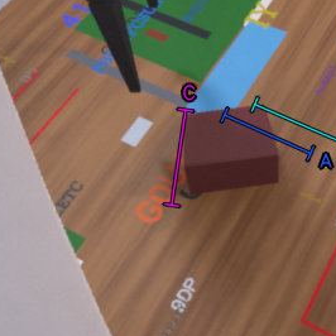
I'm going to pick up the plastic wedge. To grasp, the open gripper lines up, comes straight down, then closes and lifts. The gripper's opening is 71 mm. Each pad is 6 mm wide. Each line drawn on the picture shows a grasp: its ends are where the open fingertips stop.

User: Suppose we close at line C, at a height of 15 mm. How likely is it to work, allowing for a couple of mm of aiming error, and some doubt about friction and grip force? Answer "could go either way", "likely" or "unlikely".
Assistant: unlikely
